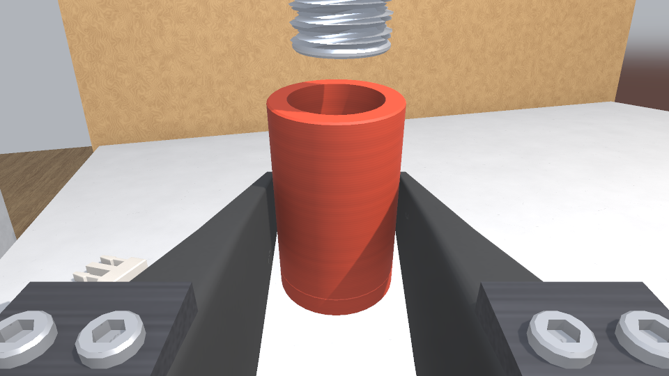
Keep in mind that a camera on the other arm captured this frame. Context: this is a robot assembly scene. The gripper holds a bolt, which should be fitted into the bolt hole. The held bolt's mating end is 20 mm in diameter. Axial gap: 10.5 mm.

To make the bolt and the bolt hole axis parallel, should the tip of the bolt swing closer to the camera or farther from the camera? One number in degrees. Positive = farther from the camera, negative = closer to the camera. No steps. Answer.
0
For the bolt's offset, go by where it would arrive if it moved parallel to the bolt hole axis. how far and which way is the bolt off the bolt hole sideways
1 mm right
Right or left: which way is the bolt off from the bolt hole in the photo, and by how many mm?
Right, 1 mm
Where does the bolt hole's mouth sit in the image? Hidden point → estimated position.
(336, 97)
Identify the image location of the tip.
(341, 48)
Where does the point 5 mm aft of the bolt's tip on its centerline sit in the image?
(341, 21)
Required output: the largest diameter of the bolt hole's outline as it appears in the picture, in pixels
99
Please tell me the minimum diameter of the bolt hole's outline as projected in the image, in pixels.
31
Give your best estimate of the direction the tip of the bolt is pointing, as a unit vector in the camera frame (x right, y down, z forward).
[0.00, 0.87, 0.49]
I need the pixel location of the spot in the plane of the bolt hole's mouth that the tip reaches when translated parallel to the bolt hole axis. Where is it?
(341, 100)
